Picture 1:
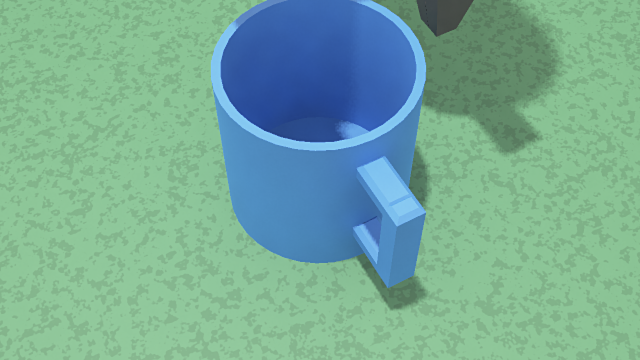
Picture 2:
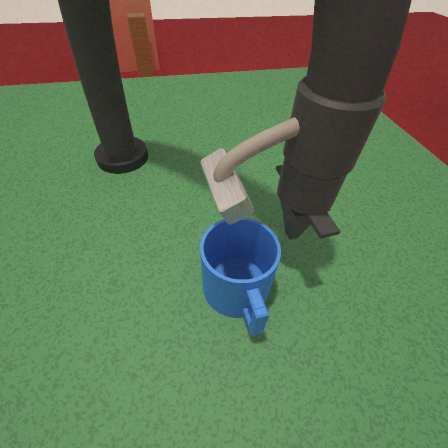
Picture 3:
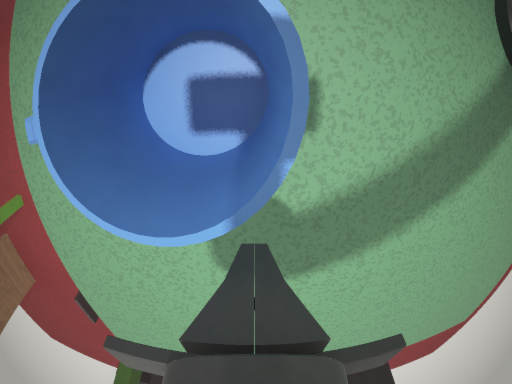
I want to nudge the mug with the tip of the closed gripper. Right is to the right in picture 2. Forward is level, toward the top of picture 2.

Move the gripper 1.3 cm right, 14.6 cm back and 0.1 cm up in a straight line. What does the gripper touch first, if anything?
Nothing
